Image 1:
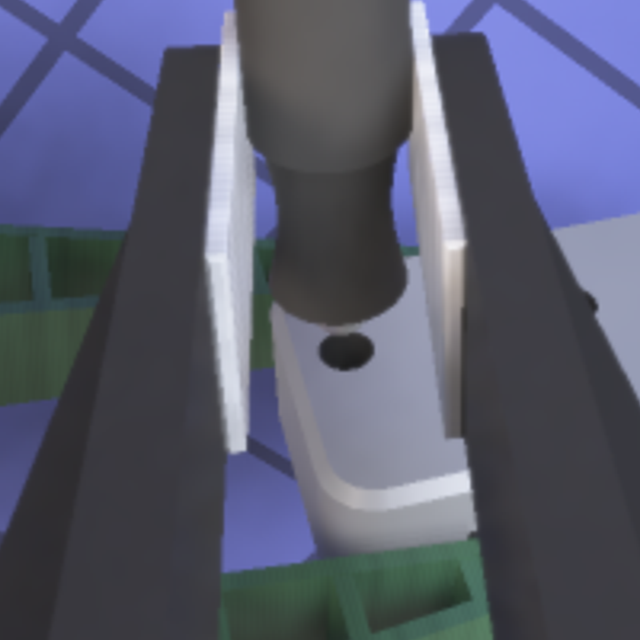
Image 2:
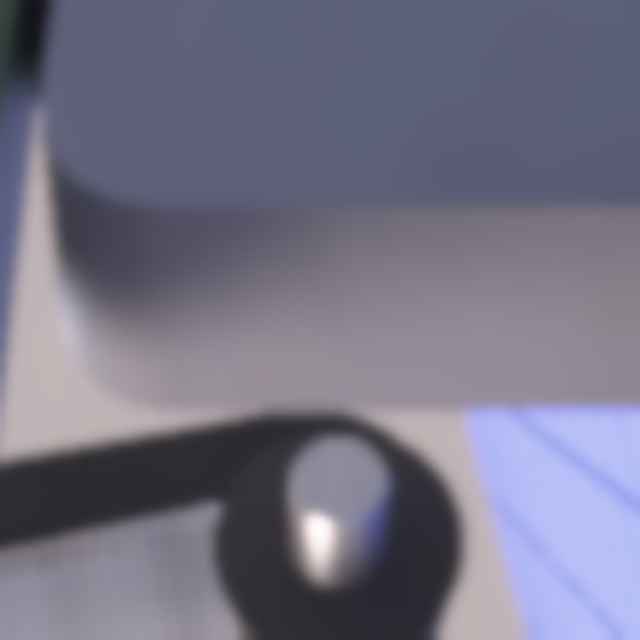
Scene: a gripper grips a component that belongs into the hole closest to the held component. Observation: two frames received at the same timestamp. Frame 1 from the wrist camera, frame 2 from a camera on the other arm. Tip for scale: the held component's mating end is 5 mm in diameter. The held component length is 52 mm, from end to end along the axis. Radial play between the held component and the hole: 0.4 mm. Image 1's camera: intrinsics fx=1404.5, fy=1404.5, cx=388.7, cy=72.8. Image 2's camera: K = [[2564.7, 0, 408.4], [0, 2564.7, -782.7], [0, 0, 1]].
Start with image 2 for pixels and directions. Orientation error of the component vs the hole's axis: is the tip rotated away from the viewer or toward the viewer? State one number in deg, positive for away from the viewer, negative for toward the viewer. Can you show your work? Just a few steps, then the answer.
Tip at [338, 479]
10 mm back along its center line: [340, 595]
If it were straight, that would be at [341, 594]
The difference has a component of 1.2 px toward the viewer
At about 18.19 px/mm, that's 1.2 / 18.19 = 0.1 mm
Its tail end leans asin(0.1 / 10) = 1° that way, so its tip points away from the viewer
So: 1
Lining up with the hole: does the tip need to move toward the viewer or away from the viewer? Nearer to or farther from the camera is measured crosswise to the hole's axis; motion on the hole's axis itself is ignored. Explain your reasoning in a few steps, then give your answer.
Image 2: tip at [338, 479], hole at [472, 309]
Image 1: tip at [340, 317], hole at [346, 350]
Let g be the gap along the axis, d the offset away from image 2's camera, and s the offset to the right in image 2
s ≈ -6.8 mm
In image 2 it looks 8.3 mm out along the axis: 0.59 g - 0.8 d - 0.03 s = 8.3
In image 1 it looks 3.2 mm out along the axis: 0.72 g + 0.14 d + 0.68 s = 3.2
Solving: g = 11.2 mm, d = -1.8 mm
So: away
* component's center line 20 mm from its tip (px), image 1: [331, 151]
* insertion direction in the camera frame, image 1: [0.02, 0.84, 0.54]
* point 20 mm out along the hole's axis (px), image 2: [468, 549]
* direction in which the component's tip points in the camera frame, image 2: [0.01, -0.86, -0.50]
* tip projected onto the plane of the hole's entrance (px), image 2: [335, 341]
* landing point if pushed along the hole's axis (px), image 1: [344, 399]
